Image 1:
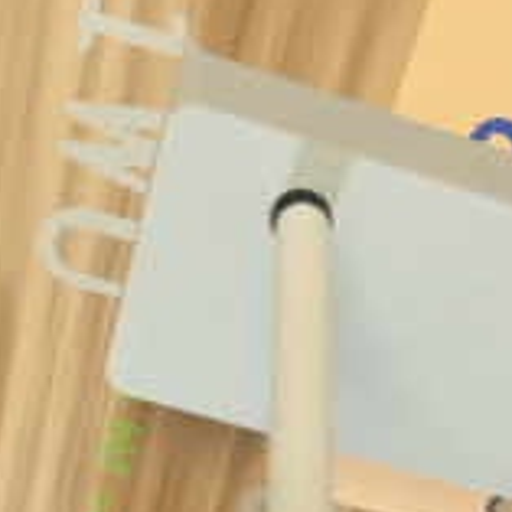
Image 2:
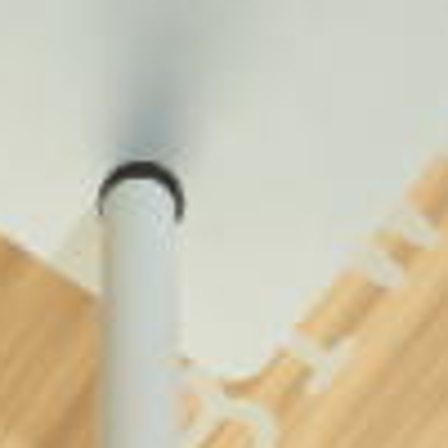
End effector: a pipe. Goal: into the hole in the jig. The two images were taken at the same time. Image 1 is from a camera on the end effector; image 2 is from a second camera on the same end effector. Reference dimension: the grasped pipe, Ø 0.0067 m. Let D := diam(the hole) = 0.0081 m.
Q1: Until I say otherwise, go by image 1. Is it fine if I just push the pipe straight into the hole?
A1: Yes. It's lined up and straight, so slide it straight in.
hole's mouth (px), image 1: (301, 219)
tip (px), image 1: (302, 229)
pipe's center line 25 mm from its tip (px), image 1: (302, 325)
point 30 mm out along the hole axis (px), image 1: (300, 334)
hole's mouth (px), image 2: (140, 203)
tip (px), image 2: (139, 214)
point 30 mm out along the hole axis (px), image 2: (140, 358)
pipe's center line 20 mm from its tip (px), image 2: (139, 314)
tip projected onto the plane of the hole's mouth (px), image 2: (139, 202)
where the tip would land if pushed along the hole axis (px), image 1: (302, 220)
